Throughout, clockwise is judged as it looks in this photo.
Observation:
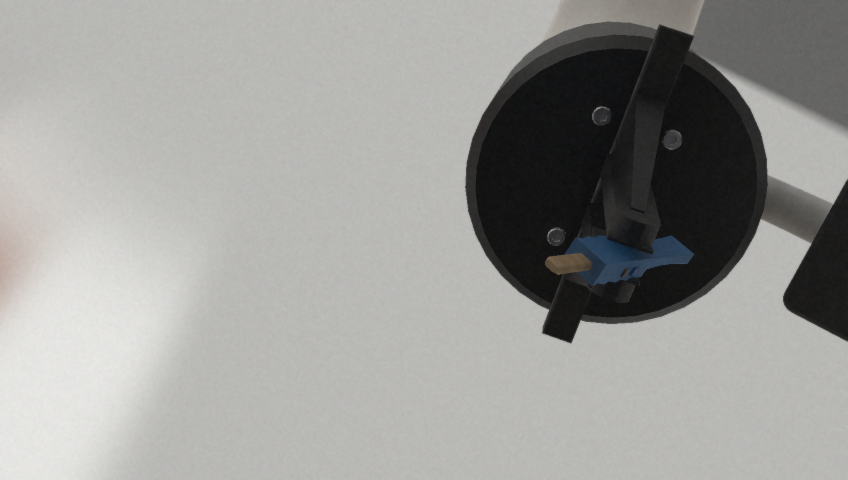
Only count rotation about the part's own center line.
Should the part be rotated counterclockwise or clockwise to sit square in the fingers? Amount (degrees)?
counterclockwise, 13°
